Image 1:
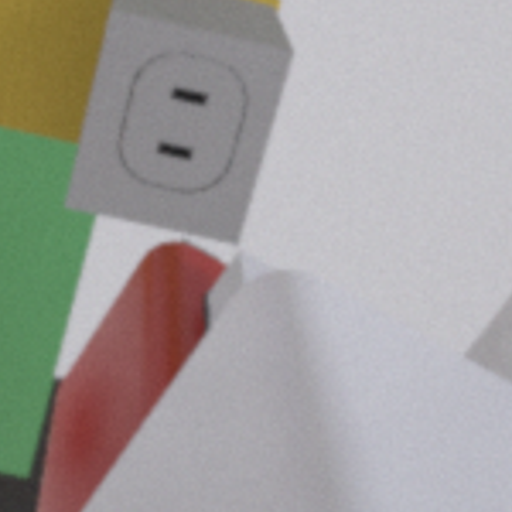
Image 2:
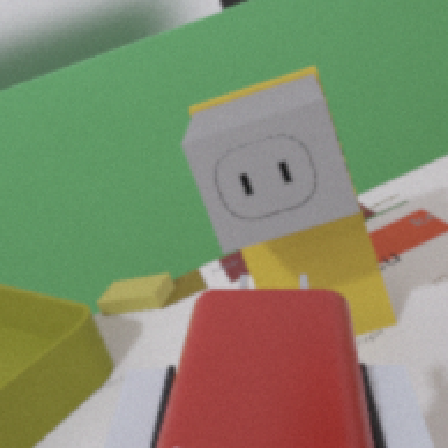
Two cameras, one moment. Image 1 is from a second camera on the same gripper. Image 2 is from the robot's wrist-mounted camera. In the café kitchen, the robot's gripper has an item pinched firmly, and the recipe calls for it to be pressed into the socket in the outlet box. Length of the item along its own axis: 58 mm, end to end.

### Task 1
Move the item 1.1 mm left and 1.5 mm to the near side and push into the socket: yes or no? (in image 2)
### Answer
No. Swing the item's tail end 3° right, pivoting on its tip. Turn it 18° counterclockwise, as seen from its tail end. Then make that move, and slide it straight in.
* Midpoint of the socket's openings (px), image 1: [182, 124]
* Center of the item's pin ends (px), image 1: [175, 284]
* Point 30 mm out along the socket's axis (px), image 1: [184, 186]
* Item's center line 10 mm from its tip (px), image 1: [177, 321]
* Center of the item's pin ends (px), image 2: [274, 287]
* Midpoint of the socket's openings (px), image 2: [265, 178]
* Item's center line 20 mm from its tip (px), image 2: [271, 345]
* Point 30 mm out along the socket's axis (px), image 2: [267, 218]
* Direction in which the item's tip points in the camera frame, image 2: [0.04, -0.26, 0.96]
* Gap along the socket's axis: 62.1 mm
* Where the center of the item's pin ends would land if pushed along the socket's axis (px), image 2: [269, 182]
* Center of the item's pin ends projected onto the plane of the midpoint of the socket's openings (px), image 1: [173, 124]
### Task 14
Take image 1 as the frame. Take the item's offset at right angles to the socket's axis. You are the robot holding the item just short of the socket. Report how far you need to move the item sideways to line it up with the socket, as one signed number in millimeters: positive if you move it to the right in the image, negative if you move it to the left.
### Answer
+1.9 mm
